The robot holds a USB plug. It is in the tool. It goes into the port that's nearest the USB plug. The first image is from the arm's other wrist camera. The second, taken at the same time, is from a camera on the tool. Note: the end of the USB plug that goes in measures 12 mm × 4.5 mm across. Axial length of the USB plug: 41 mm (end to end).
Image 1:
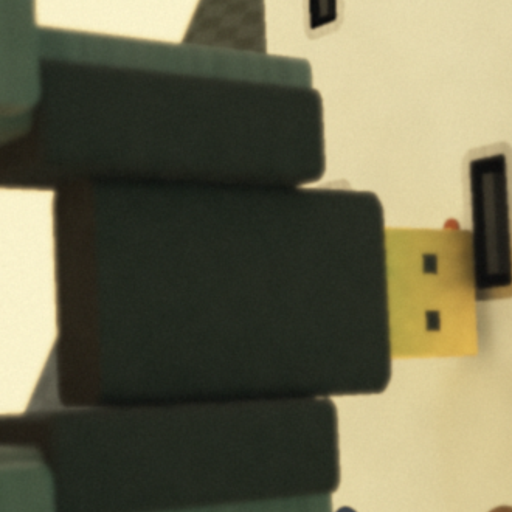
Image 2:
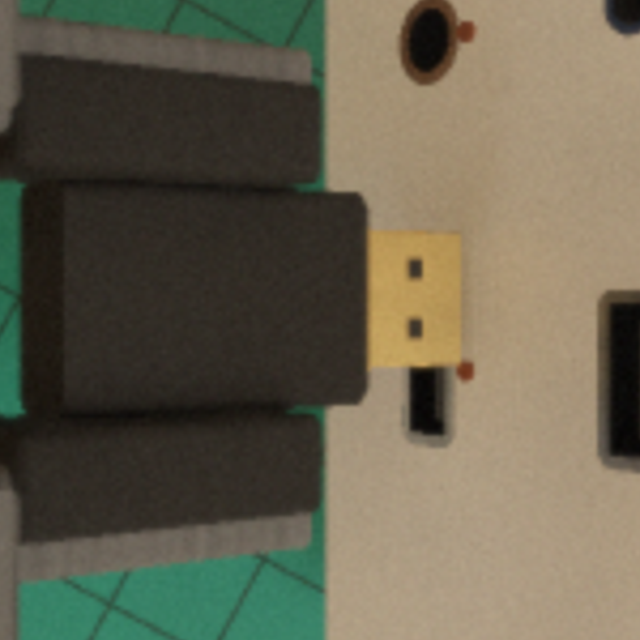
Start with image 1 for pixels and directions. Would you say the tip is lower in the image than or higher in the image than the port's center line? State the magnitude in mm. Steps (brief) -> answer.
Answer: Tip at [460, 294], port at [490, 222]
Gap along the axis ≈ 1.1 mm
Pushed straight in, it lands at [468, 294]
Its miss has a component of 72.4 px toward the bottom of the picture
Scale that way ≈ 10.44 px/mm
Offset = 72.4 / 10.44 = 6.9 mm
Answer: Lower, 6.9 mm
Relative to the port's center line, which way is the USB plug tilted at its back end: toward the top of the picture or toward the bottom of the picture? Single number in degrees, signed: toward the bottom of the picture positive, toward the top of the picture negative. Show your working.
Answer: Tip at [460, 294]
30 mm back along its center line: [194, 294]
If it were straight, that would be at [194, 294]
The difference has a component of 0.7 px toward the top of the picture
At about 12.0 px/mm, that's 0.7 / 12.0 = 0.1 mm
Its back end leans asin(0.1 / 30) = 0° that way
Answer: 0
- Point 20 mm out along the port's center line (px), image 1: [322, 215]
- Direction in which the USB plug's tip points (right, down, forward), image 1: [0.80, 0.00, 0.60]
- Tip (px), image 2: [446, 298]
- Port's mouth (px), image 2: [428, 368]
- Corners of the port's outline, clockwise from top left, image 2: [410, 301], [446, 302], [446, 436], [410, 432]
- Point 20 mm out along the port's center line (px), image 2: [254, 374]
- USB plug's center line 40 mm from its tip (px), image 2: [53, 298]
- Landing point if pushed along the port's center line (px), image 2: [454, 298]
